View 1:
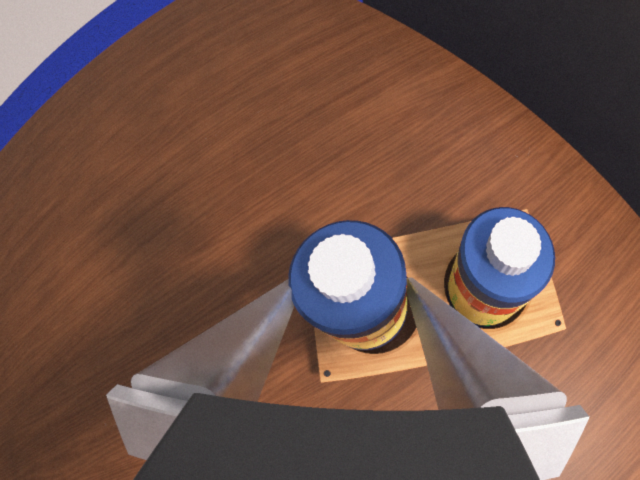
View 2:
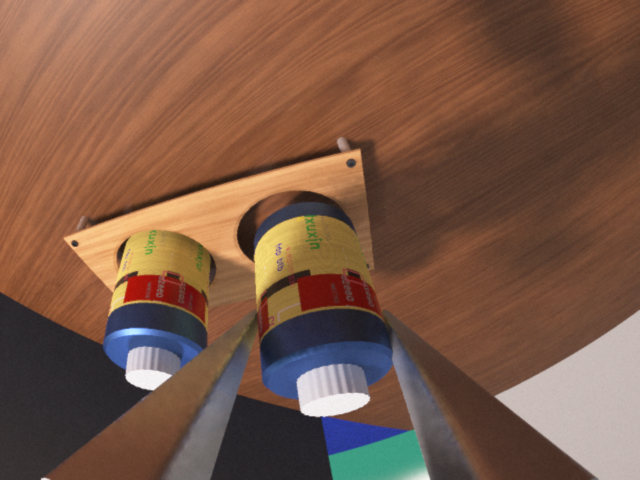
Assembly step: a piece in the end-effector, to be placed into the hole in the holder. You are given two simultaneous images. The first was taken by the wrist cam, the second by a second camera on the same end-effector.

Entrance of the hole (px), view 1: (374, 307)
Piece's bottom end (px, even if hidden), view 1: (365, 309)
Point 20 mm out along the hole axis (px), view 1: (371, 300)
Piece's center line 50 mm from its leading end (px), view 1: (354, 290)
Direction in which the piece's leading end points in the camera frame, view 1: [0.24, 0.39, 0.89]
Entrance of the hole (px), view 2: (293, 236)
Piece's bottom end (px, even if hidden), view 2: (304, 239)
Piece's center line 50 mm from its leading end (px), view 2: (319, 317)
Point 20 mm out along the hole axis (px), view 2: (297, 263)
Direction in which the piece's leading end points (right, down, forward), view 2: [-0.16, -0.70, 0.70]
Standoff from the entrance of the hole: 5.4 mm
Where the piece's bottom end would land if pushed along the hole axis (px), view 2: (303, 232)
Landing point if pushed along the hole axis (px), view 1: (366, 311)

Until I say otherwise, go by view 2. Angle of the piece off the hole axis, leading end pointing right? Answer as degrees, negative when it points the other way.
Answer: 0.4

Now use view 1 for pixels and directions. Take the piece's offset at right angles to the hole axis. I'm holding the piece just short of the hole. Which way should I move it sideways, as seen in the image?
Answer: Right.

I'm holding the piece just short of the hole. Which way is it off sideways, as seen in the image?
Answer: Left.
